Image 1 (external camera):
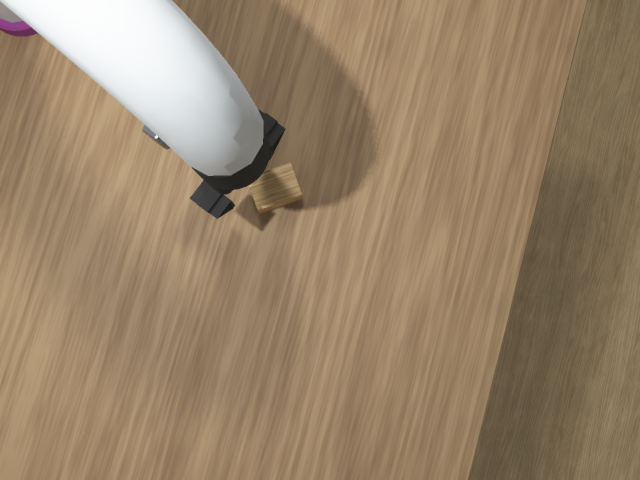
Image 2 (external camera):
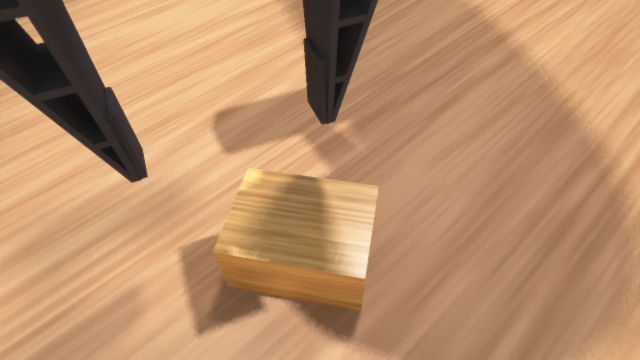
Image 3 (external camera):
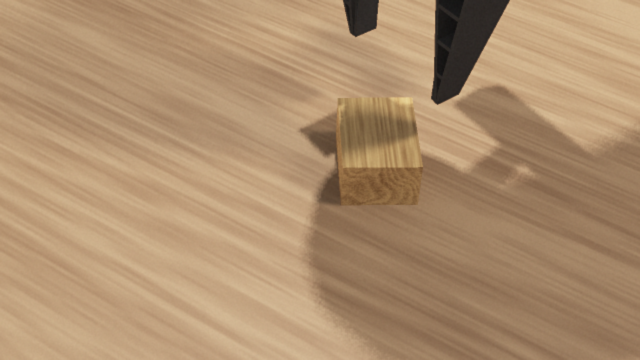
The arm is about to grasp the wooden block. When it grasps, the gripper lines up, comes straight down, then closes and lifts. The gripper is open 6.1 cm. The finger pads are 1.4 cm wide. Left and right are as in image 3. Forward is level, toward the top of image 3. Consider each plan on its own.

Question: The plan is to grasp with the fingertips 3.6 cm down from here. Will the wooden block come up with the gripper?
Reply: No.

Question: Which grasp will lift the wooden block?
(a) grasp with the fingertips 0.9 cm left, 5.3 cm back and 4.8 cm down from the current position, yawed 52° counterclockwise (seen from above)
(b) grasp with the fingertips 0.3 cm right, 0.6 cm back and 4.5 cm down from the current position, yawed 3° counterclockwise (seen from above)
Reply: (a)

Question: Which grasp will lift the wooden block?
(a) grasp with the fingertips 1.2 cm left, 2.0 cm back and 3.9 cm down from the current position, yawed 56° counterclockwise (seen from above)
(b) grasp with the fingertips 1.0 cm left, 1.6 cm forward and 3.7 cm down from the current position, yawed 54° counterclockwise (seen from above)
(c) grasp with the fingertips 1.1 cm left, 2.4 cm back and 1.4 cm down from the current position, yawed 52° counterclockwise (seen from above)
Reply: (a)

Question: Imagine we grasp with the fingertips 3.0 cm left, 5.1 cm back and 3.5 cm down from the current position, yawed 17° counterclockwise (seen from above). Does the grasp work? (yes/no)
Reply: no

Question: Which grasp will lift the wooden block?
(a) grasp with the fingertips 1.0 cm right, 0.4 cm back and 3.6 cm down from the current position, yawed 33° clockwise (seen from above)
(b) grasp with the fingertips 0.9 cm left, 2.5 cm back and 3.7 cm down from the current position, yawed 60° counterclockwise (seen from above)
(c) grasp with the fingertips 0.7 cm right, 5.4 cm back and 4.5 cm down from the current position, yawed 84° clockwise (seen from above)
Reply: (b)

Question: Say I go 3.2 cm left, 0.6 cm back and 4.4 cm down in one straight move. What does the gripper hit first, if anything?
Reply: The wooden block

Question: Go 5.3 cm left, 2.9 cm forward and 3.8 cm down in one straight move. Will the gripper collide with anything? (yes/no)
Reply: yes

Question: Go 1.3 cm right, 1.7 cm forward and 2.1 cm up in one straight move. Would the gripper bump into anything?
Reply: No.
